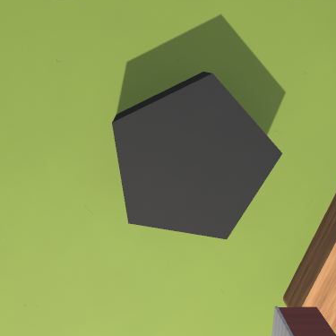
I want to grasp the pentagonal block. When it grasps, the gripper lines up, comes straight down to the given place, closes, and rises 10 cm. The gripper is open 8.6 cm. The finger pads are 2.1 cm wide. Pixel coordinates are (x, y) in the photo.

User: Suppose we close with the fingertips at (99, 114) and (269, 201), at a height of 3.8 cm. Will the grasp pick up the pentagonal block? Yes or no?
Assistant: No
